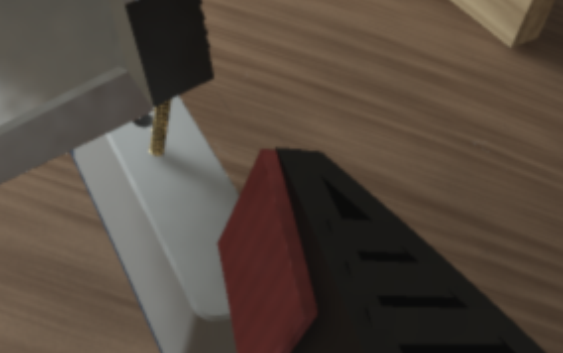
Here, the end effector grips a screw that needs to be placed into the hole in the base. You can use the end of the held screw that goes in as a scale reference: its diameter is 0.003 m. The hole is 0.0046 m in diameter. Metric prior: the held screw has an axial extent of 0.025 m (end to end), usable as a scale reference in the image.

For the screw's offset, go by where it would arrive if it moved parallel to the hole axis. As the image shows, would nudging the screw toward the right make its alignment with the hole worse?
Yes
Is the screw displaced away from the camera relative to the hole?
No
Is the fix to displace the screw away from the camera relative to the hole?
Yes
